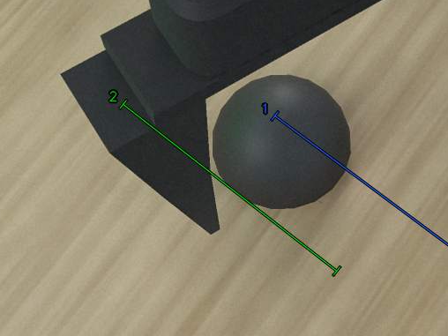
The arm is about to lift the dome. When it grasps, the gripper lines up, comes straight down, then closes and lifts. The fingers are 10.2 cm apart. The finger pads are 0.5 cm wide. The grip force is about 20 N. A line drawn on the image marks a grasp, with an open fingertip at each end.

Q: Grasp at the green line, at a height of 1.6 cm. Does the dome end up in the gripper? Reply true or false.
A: false
